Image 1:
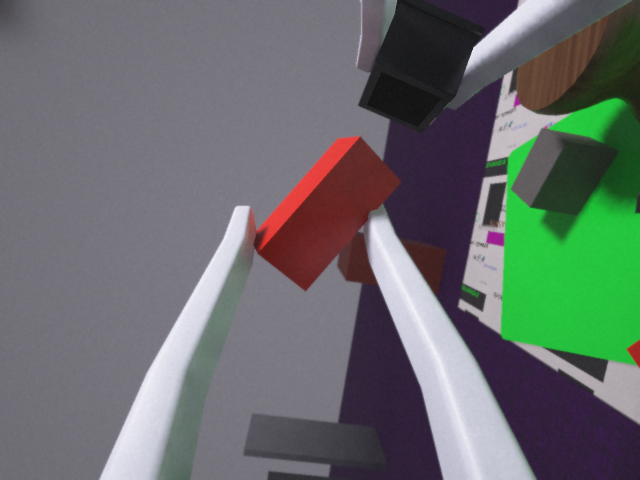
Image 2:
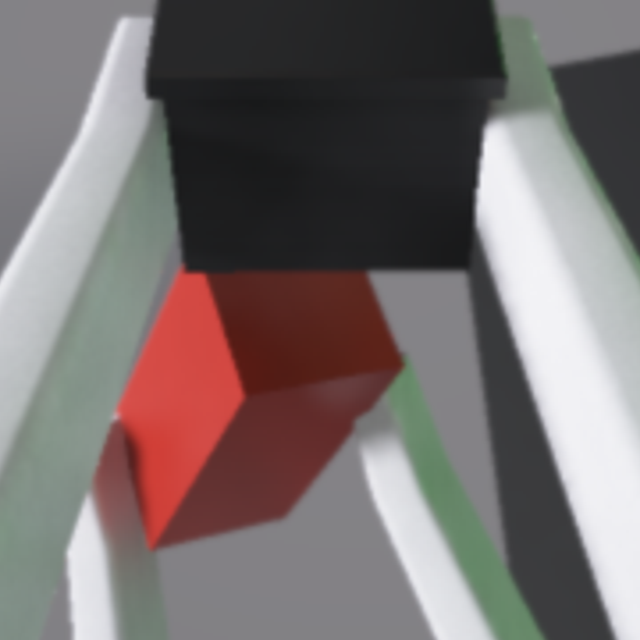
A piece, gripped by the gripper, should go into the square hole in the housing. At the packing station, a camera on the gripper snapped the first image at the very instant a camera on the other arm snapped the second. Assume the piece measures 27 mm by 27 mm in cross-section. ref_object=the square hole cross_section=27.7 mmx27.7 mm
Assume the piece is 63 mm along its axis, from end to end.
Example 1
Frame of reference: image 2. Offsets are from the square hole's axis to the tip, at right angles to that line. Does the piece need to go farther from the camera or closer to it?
Closer to the camera, by 3 mm.
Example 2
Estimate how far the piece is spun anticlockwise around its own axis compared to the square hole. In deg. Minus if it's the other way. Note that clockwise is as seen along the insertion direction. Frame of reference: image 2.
-21.3
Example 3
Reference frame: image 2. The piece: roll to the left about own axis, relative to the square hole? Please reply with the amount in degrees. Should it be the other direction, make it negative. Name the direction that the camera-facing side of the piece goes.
-21.3
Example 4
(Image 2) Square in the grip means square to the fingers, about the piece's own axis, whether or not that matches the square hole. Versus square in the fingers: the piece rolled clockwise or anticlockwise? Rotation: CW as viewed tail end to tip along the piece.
Clockwise
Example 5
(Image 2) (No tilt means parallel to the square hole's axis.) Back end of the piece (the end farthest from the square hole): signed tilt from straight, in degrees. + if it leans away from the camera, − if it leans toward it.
8.6°
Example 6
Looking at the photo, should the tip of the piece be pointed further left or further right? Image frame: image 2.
It should be pointed further left.
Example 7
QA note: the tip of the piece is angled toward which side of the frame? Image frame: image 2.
Right
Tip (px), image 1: (368, 159)
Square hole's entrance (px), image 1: (401, 101)
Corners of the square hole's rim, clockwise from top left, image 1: (381, 71), (442, 98), (417, 127), (366, 105)
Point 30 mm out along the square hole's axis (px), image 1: (378, 160)
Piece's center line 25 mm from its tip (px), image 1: (331, 200)
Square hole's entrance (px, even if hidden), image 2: (326, 174)
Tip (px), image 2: (299, 302)
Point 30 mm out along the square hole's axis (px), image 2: (327, 315)
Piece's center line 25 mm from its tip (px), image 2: (254, 377)
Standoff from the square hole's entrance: 30 mm
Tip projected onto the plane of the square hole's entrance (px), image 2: (295, 160)
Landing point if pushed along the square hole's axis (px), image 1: (390, 101)
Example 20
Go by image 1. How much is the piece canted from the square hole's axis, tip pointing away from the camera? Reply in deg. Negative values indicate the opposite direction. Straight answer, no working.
-6.4
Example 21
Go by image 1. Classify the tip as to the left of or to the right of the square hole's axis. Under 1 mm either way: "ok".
Left
